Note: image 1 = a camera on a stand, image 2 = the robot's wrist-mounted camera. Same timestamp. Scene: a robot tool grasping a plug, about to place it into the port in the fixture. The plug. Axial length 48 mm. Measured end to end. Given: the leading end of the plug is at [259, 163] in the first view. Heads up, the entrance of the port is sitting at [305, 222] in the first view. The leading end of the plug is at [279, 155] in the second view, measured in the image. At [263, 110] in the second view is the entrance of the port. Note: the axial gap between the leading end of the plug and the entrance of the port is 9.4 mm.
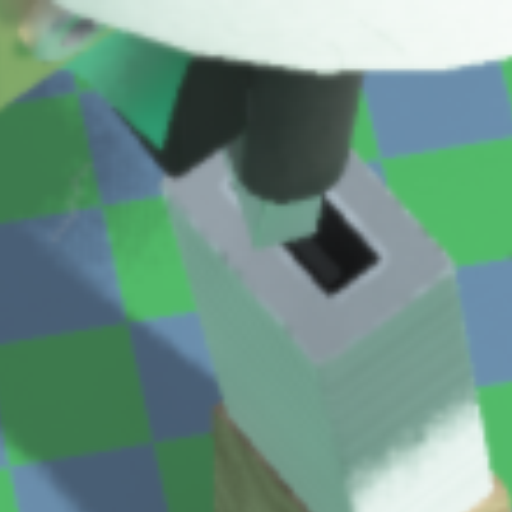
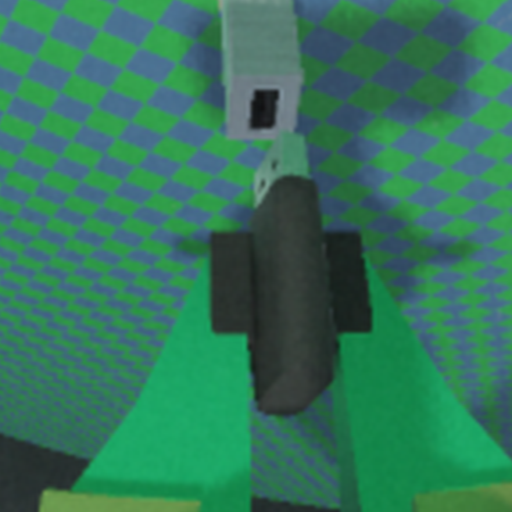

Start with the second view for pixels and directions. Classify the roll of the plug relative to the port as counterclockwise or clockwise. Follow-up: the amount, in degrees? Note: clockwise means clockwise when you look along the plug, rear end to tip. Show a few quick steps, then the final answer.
Across its tip, its midline runs from [266, 152] to [290, 158]
Matched to the port, that would run from [266, 155] to [291, 155]
So it's rolled about 19° clockwise
=> clockwise, 19°
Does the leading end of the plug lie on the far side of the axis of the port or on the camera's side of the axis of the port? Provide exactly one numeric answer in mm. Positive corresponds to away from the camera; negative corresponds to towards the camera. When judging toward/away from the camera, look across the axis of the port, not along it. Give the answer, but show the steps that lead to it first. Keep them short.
The second view: tip at [279, 155], port at [263, 110]
The first view: tip at [259, 163], port at [305, 222]
Let g be the gap along the axis, d the offset away from the second view's camera, and s the offset to the right in the second view
s ≈ 2.0 mm
In the second view it looks 8.2 mm out along the axis: 0.81 g + 0.58 d = 8.2
In the first view it looks -2.1 mm across the axis (right is positive): -0.53 d - 0.85 s = -2.1
Solving: g = 9.6 mm, d = 0.8 mm
=> +0.8
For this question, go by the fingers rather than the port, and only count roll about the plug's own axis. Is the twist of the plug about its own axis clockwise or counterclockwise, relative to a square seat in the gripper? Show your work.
Across its tip, its midline runs from [266, 152] to [290, 158]
Square in the fingers, that would run from [266, 155] to [291, 155]
So it's rolled about 19° clockwise
=> clockwise
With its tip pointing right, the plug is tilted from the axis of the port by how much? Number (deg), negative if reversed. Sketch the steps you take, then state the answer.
Tip at [279, 155]
30 mm back along its center line: [288, 292]
If it were straight, that would be at [293, 314]
The difference has a component of 3.5 px left
At about 6.74 px/mm, that's 3.5 / 6.74 = 0.5 mm
Its rear end leans asin(0.5 / 30) = 1° that way, so its tip points right
=> +1
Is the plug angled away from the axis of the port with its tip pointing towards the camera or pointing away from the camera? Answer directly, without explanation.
away
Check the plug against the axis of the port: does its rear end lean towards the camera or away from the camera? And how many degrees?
towards, 14°
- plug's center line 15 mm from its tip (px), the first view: [271, 77]
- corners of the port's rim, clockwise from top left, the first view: [227, 184], [281, 145], [383, 260], [329, 299]
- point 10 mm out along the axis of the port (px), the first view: [287, 148]
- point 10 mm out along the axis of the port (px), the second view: [267, 156]
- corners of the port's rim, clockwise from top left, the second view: [252, 90], [279, 89], [274, 129], [248, 129]
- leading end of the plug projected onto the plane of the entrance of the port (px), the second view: [274, 112]
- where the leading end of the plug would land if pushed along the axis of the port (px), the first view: [276, 233]
